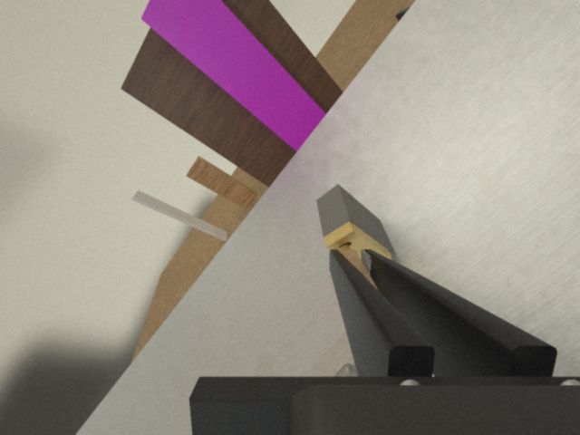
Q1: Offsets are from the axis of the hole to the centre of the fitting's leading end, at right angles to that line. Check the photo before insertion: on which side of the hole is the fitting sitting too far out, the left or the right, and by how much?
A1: The left, 2.3 mm
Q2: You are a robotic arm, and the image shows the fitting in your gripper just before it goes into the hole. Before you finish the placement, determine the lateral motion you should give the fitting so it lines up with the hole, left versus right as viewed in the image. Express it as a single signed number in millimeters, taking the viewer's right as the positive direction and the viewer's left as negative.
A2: +2.3 mm
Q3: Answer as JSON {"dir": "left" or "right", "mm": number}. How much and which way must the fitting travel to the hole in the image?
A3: {"dir": "right", "mm": 2.3}
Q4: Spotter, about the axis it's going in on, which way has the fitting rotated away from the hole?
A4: Clockwise
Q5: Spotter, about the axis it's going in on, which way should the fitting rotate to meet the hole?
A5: Counterclockwise
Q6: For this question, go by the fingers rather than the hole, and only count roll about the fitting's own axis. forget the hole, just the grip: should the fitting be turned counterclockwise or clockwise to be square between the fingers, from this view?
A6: clockwise
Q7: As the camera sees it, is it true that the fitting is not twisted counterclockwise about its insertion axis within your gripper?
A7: No
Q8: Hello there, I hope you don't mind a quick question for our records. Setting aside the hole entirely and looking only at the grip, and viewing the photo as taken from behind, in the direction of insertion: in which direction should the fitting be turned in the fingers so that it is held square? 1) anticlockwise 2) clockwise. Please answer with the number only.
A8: 2
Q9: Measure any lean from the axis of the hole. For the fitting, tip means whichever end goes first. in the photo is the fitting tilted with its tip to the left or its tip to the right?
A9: left
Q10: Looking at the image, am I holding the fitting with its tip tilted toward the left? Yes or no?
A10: Yes
